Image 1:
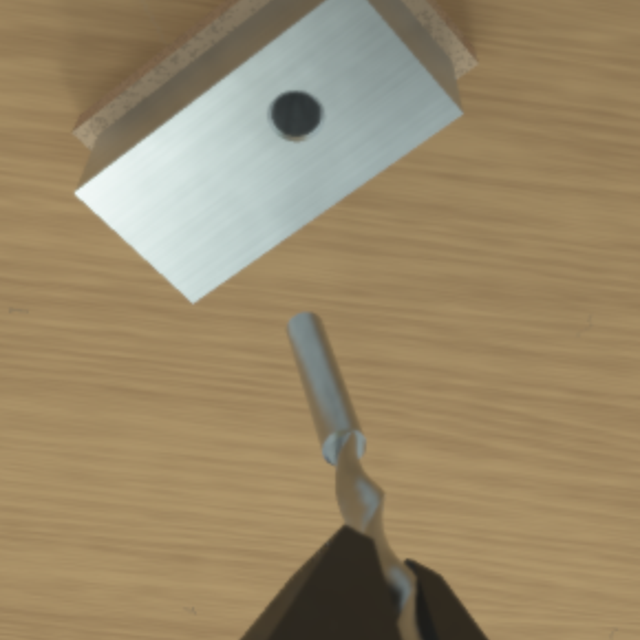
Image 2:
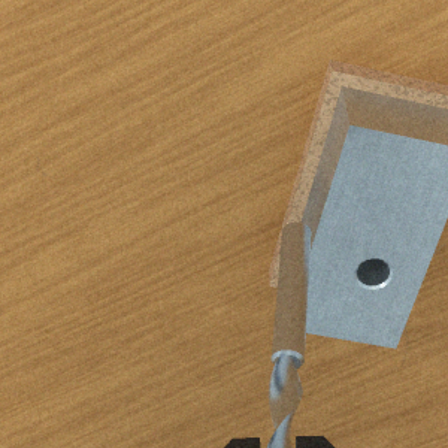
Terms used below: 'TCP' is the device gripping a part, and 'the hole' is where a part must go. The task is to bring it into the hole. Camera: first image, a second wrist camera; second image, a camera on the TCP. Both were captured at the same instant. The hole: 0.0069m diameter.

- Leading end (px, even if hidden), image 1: (304, 326)
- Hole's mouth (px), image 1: (296, 116)
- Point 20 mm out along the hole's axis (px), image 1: (290, 189)
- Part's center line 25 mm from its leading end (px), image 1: (339, 431)
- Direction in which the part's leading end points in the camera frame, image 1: [-0.22, -0.35, 0.91]
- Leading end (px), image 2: (296, 230)
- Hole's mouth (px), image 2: (373, 274)
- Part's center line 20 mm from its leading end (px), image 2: (290, 318)
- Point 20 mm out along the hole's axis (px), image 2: (386, 339)
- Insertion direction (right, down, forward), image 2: [-0.02, -0.46, 0.89]
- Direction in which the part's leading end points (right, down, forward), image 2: [0.06, -0.64, 0.77]
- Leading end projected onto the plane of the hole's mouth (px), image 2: (294, 192)
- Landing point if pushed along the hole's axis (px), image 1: (306, 272)
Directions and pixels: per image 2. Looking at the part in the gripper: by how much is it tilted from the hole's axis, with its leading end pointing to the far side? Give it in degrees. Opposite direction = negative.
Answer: -11
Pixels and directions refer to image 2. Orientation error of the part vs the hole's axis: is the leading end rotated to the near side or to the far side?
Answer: Near side
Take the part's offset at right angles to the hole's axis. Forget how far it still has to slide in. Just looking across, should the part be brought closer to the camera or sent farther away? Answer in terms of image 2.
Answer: farther away
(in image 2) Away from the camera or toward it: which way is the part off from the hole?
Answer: toward
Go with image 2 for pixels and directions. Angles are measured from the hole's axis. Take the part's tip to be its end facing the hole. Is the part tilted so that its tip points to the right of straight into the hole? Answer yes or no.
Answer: yes
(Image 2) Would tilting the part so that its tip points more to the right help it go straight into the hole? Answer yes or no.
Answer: no
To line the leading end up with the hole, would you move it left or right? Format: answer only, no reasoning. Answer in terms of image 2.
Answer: Right
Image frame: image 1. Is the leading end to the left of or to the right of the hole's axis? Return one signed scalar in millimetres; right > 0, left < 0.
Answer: 2.9
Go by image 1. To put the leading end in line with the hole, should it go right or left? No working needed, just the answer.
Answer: Left
